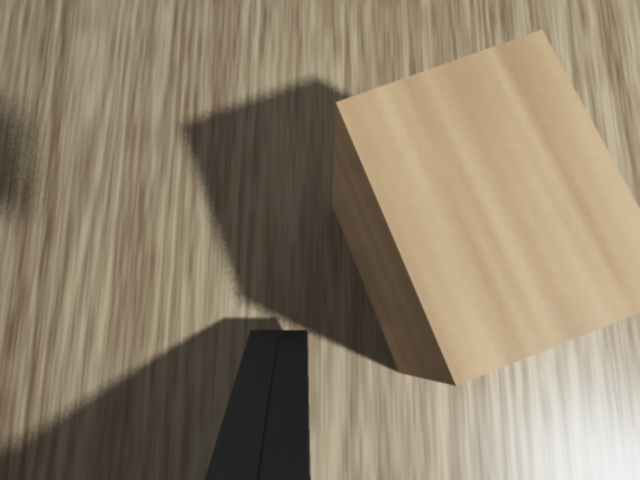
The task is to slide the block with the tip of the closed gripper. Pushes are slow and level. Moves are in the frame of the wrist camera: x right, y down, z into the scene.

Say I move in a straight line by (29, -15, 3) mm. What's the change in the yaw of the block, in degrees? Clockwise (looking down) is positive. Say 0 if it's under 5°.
0

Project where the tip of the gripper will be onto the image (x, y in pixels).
(396, 275)

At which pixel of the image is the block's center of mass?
(456, 236)
